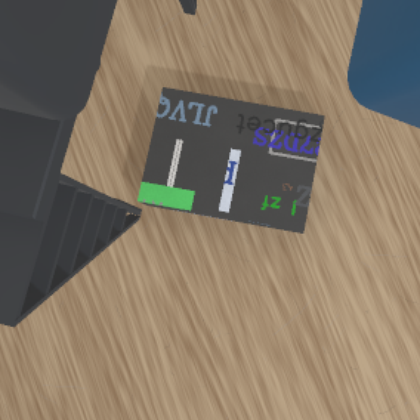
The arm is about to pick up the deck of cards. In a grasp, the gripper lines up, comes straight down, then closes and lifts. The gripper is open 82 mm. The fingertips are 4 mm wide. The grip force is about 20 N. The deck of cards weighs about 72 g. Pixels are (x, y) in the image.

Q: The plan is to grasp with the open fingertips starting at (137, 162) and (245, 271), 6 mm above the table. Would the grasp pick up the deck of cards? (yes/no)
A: no
